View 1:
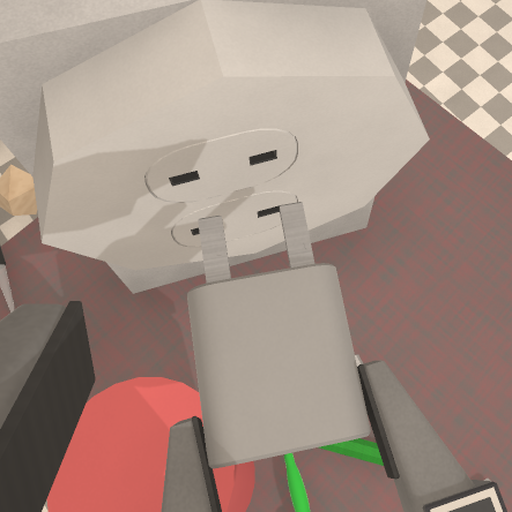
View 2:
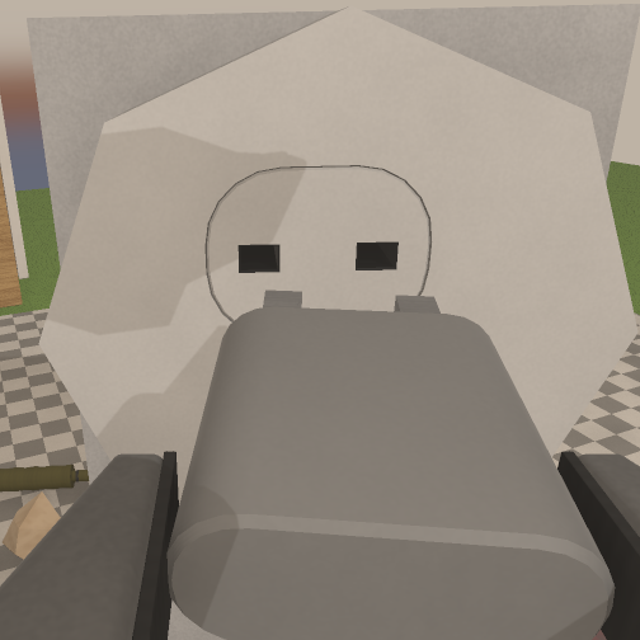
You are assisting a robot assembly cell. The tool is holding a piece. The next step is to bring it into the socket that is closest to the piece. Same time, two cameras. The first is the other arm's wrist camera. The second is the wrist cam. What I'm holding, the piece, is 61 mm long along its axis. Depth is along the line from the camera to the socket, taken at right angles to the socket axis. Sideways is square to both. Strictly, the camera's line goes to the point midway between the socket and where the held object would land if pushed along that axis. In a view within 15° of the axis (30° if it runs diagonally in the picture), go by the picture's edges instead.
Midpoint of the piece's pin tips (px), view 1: [250, 211]
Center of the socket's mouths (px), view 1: [224, 168]
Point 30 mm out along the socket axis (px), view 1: [252, 269]
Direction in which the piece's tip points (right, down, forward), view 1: [-0.19, -0.91, 0.36]
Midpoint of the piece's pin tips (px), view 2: [347, 302]
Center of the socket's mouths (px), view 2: [318, 257]
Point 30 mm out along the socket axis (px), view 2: [341, 320]
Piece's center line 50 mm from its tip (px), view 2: [371, 511]
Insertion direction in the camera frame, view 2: [0.00, -0.39, 0.92]
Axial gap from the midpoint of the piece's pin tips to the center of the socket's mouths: 12.8 mm
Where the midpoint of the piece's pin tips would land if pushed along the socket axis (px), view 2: [337, 277]
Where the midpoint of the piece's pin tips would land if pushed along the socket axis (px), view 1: [238, 171]

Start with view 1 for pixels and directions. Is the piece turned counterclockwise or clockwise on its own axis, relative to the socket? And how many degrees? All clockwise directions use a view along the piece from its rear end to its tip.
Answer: Clockwise, 1 degree

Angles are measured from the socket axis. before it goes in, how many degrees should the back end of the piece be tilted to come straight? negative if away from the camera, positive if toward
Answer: +4°

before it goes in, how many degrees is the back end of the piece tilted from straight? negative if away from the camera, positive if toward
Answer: -4°

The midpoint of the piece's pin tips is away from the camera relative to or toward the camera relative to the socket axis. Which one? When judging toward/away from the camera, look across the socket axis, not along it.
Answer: Away

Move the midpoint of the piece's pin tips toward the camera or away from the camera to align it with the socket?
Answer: Toward

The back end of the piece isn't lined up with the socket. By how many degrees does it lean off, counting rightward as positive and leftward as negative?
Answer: -6°

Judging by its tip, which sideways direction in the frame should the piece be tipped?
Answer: Left

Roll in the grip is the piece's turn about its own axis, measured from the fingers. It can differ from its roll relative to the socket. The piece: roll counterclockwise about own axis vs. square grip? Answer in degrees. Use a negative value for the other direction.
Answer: 0

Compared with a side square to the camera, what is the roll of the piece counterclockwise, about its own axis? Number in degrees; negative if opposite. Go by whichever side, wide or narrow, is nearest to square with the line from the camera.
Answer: -1
